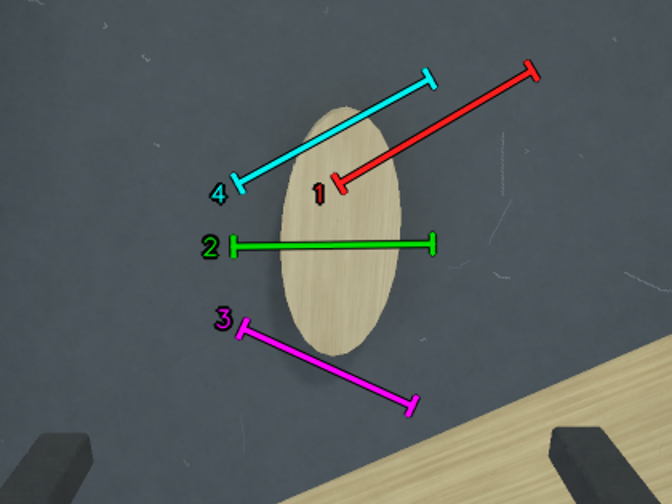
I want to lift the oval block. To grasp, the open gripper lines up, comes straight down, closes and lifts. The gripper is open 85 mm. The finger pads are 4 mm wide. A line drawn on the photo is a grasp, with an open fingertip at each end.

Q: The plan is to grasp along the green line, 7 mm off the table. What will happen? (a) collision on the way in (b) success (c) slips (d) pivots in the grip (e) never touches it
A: b
